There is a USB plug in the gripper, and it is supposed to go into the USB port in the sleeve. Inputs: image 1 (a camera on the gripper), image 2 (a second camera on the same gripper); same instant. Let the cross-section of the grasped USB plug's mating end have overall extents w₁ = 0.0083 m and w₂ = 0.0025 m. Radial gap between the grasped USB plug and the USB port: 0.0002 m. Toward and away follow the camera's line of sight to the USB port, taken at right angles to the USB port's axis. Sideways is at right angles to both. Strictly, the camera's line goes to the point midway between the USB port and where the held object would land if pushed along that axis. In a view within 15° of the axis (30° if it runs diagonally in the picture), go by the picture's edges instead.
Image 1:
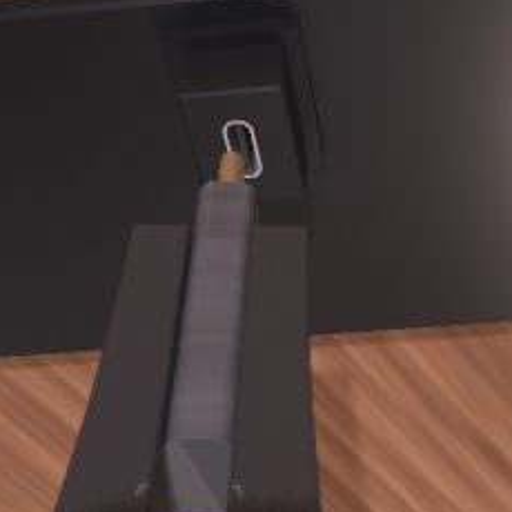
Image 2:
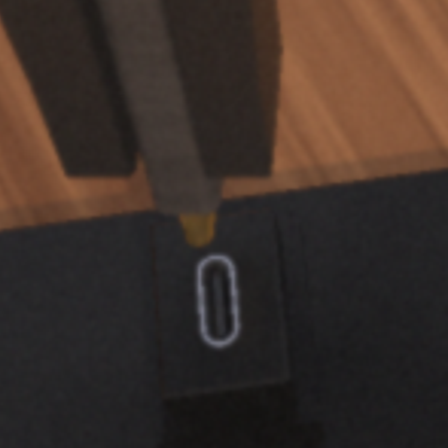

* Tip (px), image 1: (233, 181)
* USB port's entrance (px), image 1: (242, 149)
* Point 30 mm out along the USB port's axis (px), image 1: (224, 344)
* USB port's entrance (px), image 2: (217, 300)
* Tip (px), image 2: (202, 209)
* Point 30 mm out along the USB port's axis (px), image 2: (163, 178)
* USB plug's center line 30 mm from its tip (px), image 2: (154, 14)
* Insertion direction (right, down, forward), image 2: [0.01, 0.44, 0.90]
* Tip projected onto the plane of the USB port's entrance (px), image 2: (219, 250)
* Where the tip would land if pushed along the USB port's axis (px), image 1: (239, 117)
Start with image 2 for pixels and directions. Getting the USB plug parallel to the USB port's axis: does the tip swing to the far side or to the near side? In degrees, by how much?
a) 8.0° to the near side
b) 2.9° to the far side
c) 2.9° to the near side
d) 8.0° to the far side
d
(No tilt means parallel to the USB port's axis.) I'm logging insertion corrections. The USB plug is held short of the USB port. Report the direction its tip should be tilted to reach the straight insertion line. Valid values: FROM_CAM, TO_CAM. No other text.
FROM_CAM
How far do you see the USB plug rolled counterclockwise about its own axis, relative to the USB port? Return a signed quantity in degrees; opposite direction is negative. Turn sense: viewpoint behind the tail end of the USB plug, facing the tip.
-8.2
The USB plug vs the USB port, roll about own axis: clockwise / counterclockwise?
Clockwise
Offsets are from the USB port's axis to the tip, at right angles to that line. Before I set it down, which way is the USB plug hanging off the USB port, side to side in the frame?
Right
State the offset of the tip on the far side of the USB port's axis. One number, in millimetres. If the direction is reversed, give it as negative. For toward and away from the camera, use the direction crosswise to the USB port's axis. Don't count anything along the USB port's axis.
4.8
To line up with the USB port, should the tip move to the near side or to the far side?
Near side
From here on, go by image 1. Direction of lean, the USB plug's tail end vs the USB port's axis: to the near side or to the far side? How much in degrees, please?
Near side, 9.2°
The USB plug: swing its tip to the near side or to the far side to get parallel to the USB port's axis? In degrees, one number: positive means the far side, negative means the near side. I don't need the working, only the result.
-9.2
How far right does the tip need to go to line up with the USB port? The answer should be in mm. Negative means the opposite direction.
0.7
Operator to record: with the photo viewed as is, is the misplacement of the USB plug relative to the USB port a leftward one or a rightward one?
Leftward
